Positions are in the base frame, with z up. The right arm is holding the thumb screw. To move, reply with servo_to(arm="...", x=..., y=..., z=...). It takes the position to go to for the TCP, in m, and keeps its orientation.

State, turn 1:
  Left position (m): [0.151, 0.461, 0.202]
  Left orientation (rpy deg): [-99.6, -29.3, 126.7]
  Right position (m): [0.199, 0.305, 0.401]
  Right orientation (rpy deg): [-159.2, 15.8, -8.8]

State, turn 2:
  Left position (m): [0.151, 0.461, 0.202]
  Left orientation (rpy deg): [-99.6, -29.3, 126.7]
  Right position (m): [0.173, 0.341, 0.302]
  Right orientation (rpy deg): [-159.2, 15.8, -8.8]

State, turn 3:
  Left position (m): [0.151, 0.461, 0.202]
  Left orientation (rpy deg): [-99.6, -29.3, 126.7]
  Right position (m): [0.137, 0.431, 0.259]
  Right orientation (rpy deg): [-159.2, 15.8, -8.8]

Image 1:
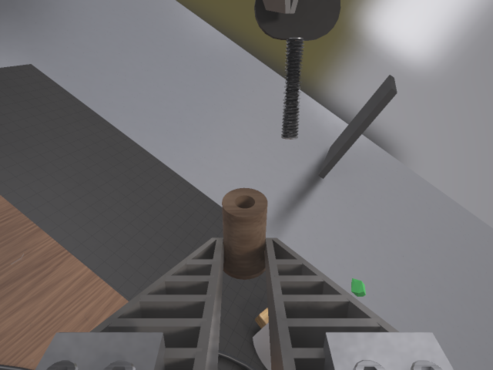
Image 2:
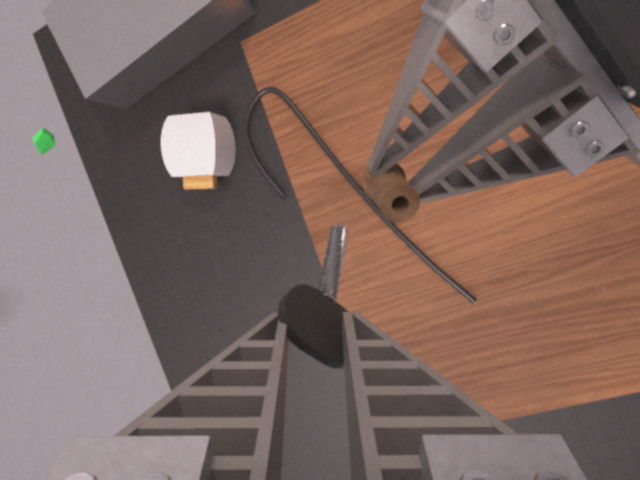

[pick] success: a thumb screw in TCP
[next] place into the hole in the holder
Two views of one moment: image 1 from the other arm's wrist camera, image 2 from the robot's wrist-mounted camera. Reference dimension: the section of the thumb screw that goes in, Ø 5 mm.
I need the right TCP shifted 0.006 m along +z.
servo_to(arm="right", x=0.137, y=0.431, z=0.265)

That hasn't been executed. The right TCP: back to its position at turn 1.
servo_to(arm="right", x=0.199, y=0.305, z=0.401)
